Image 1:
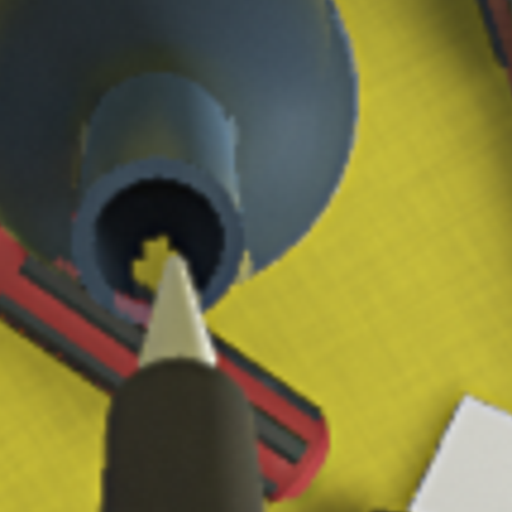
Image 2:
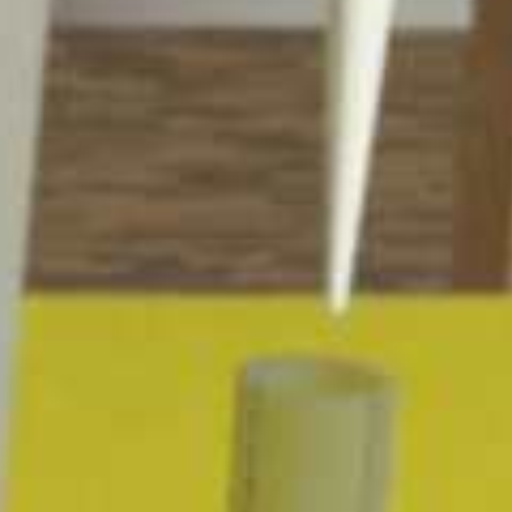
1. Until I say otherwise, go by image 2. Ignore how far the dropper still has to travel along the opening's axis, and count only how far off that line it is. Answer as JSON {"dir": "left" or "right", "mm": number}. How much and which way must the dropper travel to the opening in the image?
{"dir": "left", "mm": 1.7}
